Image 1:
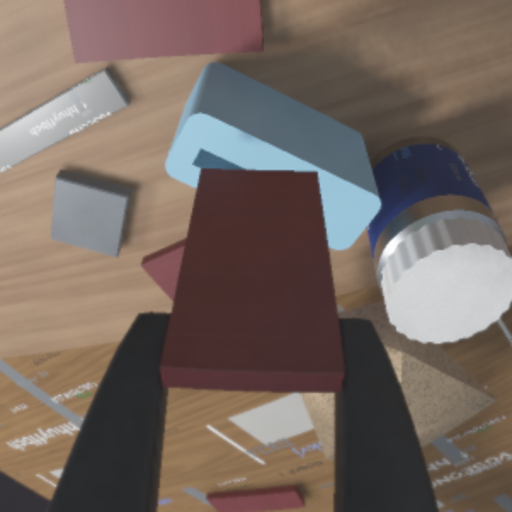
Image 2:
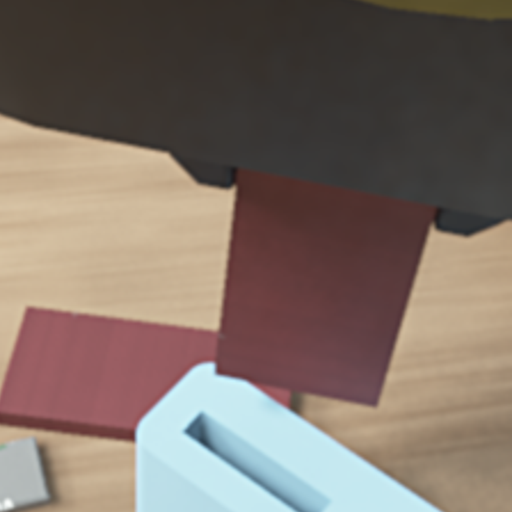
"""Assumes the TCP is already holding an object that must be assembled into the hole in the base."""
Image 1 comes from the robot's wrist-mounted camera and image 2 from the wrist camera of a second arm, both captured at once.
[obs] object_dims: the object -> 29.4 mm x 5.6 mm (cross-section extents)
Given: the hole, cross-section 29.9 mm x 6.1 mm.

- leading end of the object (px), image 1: [258, 178]
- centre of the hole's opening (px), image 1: [243, 178]
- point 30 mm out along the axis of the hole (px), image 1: [237, 244]
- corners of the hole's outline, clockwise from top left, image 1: [200, 148], [294, 191], [284, 206], [191, 164]
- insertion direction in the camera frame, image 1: [0.09, -0.48, 0.88]
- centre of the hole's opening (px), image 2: [255, 465]
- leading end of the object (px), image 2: [297, 379]
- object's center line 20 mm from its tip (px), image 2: [311, 309]
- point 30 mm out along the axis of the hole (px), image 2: [269, 370]
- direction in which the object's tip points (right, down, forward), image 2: [-0.12, 0.69, 0.72]
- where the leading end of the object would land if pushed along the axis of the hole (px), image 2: [288, 426]
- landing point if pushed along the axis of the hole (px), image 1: [260, 149]
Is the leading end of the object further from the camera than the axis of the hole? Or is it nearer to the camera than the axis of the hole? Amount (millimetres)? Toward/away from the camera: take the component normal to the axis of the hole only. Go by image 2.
9.4 mm further
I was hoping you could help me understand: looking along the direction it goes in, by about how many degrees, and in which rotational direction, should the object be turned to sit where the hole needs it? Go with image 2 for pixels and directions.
27° clockwise
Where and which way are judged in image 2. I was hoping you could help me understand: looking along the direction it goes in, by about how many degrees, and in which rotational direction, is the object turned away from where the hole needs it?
27° counterclockwise
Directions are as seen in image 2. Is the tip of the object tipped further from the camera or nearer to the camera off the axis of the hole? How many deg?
1° nearer
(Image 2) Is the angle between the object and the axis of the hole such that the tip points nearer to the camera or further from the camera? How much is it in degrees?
1° nearer
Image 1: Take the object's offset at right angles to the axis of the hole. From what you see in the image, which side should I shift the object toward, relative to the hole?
The left
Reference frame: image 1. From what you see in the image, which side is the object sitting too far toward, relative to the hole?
The right
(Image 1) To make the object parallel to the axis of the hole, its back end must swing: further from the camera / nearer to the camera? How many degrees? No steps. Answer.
1° further
